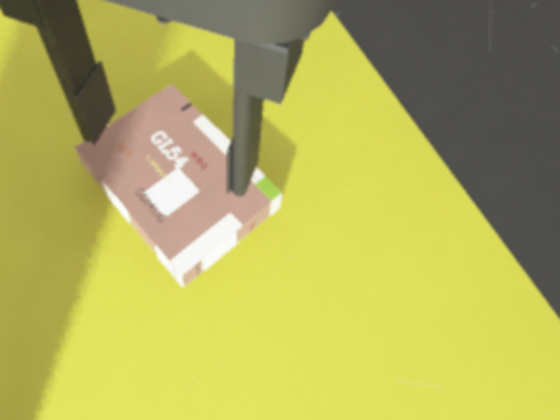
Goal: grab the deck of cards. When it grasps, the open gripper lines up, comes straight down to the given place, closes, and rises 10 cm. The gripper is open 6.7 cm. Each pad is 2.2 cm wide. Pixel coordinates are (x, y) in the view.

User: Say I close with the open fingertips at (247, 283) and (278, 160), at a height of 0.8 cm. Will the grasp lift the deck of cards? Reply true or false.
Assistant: false
